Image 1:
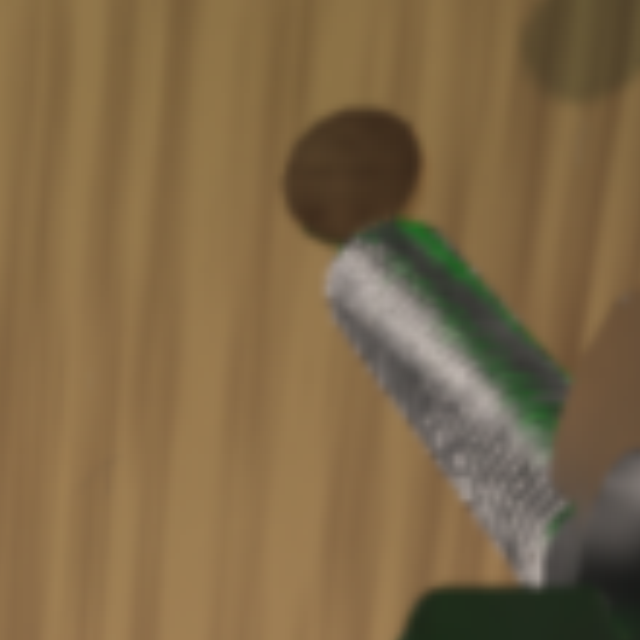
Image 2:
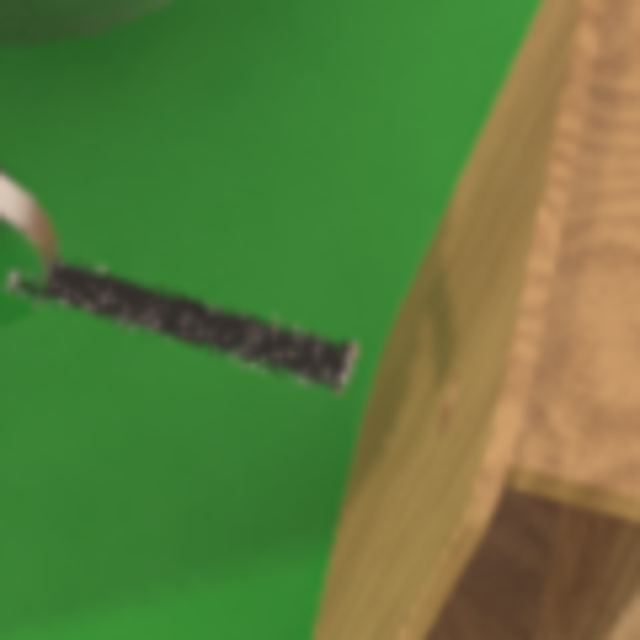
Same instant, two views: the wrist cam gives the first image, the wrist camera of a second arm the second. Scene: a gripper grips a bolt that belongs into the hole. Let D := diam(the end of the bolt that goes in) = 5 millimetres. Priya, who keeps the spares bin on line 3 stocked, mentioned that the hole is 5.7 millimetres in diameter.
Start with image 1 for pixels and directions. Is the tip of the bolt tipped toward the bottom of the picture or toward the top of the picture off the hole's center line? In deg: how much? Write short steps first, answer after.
Tip at (390, 280)
30 mm back along its center line: (620, 567)
If it were straight, that would be at (574, 556)
The difference has a component of 10.4 px toward the bottom of the picture
At about 33.24 px/mm, that's 10.4 / 33.24 = 0.3 mm
Its rear end leans asin(0.3 / 30) = 1° that way, so its tip points toward the top of the picture
=> 1° up
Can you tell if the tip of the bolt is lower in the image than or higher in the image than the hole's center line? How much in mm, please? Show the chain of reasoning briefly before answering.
Tip at (390, 280), hole at (356, 178)
Gap along the axis ≈ 9.1 mm
Pushed straight in, it lands at (349, 219)
Its miss has a component of 40.9 px toward the bottom of the picture
Scale that way ≈ 25.13 px/mm
Offset = 40.9 / 25.13 = 1.6 mm
=> 1.6 mm lower
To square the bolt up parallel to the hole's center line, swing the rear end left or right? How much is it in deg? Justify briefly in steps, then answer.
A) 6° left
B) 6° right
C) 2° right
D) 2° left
Tip at (390, 280)
30 mm back along its center line: (620, 567)
If it were straight, that would be at (574, 556)
The difference has a component of 47.0 px right
At about 35.62 px/mm, that's 47.0 / 35.62 = 1.3 mm
Its rear end leans asin(1.3 / 30) = 2° that way, so its tip points left
=> D
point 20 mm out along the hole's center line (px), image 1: (454, 317)
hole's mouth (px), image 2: (448, 405)
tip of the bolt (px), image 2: (348, 369)
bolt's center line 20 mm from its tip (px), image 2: (124, 300)
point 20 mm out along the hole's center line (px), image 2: (221, 347)
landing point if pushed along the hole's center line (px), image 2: (453, 396)
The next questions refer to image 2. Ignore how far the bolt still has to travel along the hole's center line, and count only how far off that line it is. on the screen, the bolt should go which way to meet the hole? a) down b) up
a
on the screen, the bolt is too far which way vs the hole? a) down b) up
b
